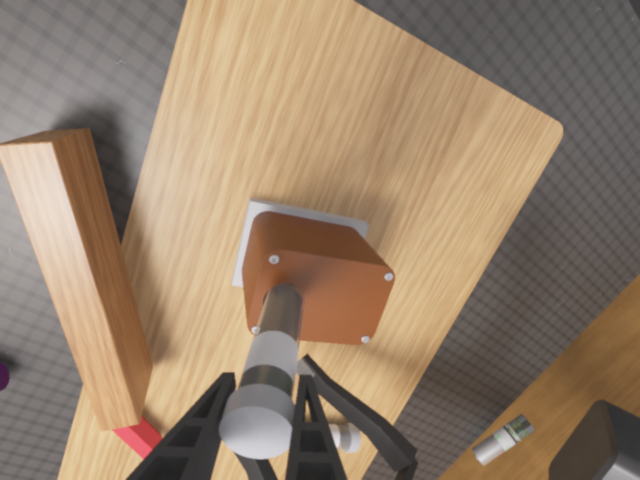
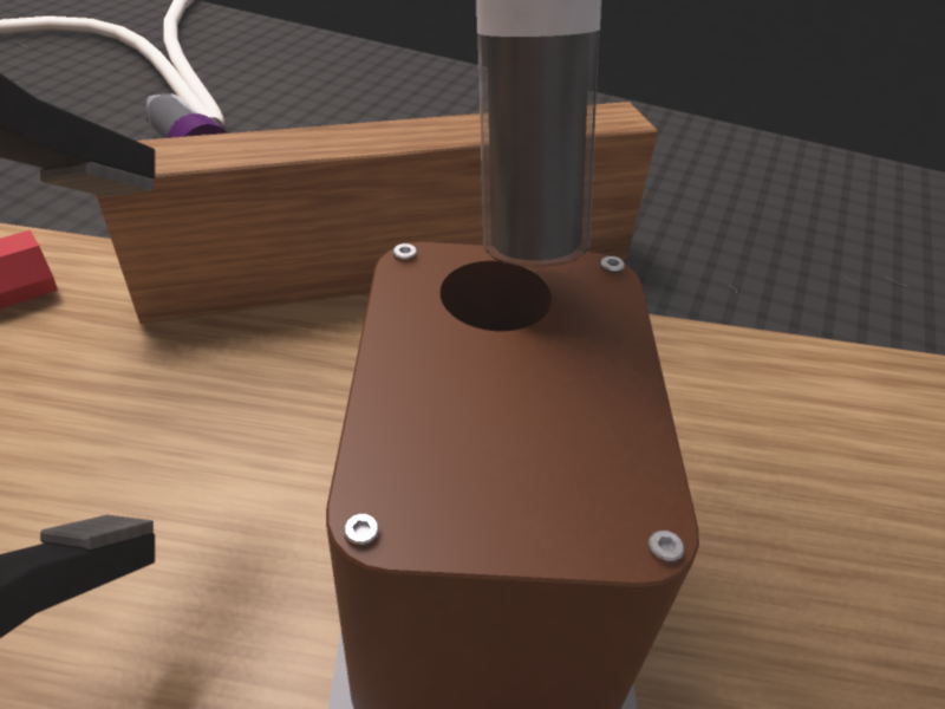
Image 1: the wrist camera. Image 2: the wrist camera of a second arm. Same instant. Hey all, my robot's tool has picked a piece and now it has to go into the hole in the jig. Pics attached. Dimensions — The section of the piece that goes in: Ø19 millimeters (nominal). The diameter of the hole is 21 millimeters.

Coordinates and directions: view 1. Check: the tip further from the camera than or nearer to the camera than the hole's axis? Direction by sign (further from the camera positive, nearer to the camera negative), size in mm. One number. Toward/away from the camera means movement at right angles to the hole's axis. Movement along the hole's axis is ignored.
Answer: -7
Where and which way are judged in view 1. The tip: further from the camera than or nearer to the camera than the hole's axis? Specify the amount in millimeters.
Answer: Nearer, 7 mm
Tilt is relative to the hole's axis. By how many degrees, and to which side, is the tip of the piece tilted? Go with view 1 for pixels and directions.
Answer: 16° to the right
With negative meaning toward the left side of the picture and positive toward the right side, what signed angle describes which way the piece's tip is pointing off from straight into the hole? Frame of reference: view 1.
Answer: +16°
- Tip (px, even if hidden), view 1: [285, 299]
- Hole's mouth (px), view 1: [283, 301]
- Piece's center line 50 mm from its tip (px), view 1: [268, 376]
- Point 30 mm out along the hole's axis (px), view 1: [293, 337]
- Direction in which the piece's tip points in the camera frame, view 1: [0.04, -0.41, 0.91]
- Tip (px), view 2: [536, 250]
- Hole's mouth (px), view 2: [495, 294]
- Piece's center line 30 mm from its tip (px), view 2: [537, 73]
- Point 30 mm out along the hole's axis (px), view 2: [510, 146]
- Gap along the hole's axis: 9 mm
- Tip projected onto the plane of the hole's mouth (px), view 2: [530, 290]
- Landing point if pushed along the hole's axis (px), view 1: [283, 289]
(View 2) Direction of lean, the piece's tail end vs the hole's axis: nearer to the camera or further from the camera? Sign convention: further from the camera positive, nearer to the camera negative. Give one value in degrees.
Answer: 15
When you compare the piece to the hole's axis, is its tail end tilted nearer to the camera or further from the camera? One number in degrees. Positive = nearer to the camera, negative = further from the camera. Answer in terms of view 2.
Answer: -15
